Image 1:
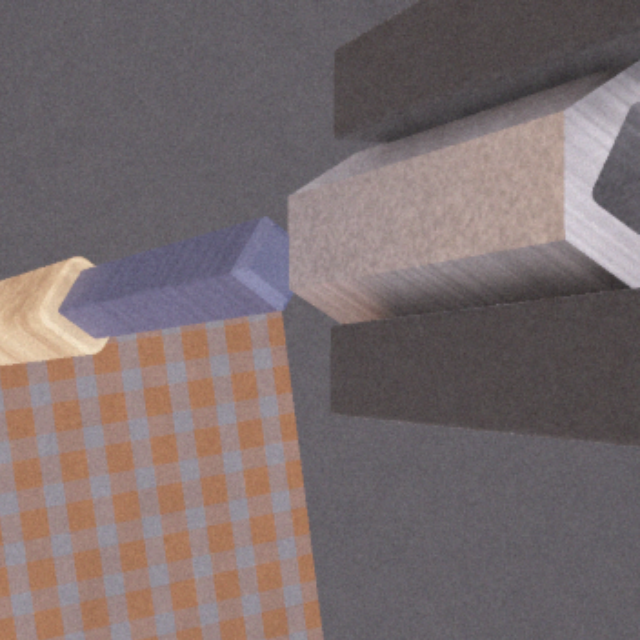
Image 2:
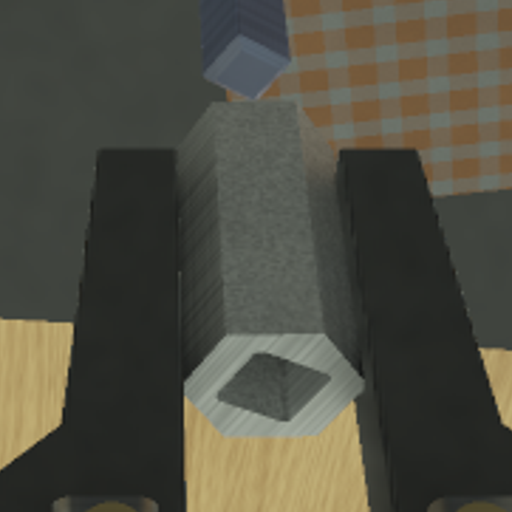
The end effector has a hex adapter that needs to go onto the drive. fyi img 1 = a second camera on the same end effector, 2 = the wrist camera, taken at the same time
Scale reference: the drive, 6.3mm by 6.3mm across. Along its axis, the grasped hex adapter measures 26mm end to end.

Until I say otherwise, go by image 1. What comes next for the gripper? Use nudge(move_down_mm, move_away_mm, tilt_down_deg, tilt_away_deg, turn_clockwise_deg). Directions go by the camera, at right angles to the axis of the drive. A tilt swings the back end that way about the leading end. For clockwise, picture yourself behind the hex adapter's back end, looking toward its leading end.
nudge(0.1, 0.1, 0, 0, 4)
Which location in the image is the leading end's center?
(354, 244)
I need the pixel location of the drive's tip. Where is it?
(279, 262)
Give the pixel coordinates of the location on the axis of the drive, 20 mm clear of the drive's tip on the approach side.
(446, 225)
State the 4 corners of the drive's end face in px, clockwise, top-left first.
(272, 221), (315, 254), (287, 303), (243, 270)
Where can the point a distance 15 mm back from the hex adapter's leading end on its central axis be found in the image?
(502, 211)
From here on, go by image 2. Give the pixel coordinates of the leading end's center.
(252, 150)
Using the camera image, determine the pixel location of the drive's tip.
(247, 75)
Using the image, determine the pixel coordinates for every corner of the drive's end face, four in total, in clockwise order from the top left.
(240, 46), (285, 69), (254, 103), (209, 81)
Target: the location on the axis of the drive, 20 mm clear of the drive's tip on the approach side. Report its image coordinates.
(260, 230)
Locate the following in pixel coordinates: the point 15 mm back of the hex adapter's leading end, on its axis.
(263, 277)
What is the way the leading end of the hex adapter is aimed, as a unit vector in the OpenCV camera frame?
[0.00, -0.63, 0.78]
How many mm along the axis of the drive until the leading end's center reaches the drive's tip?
10 mm
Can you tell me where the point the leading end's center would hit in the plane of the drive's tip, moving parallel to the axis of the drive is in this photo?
(246, 76)
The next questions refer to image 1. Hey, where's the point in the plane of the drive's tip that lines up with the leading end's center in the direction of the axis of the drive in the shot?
(278, 261)
